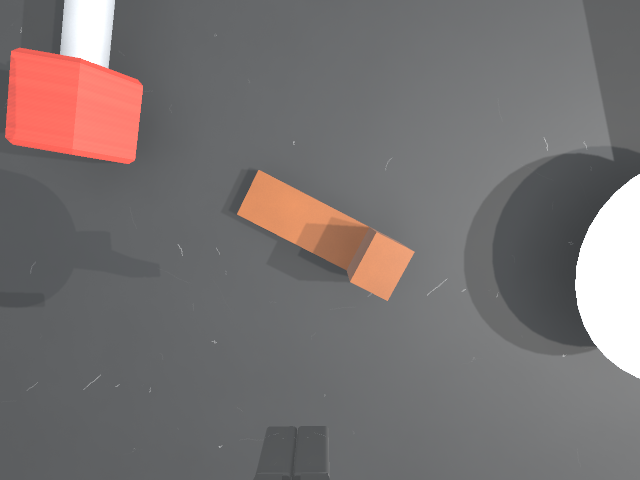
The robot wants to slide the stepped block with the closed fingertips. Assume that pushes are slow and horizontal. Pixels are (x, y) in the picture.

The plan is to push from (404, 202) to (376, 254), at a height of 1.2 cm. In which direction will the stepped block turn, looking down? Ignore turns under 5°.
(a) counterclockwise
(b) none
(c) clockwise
c
